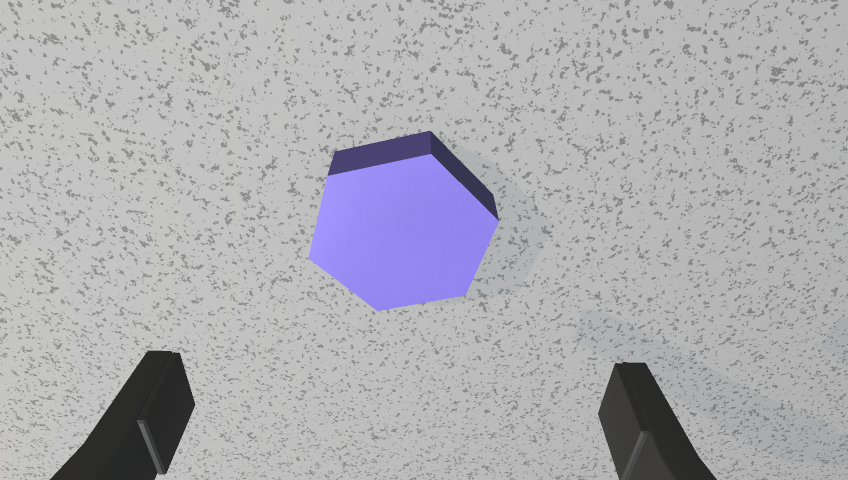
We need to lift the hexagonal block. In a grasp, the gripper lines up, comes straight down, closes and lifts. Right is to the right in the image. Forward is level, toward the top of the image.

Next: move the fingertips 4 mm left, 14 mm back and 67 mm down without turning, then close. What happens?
The fingers miss it, and close on air.

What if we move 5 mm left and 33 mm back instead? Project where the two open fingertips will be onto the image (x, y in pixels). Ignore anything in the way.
[201, 466] and [563, 473]

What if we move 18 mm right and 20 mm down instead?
[291, 315] and [655, 324]

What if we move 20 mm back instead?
[208, 435] and [590, 443]

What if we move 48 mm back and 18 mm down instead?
[249, 441] and [558, 447]

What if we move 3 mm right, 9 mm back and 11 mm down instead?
[224, 371] and [596, 380]

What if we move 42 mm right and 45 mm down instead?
[390, 257] and [706, 266]

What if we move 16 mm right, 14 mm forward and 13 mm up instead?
[231, 380] and [725, 392]
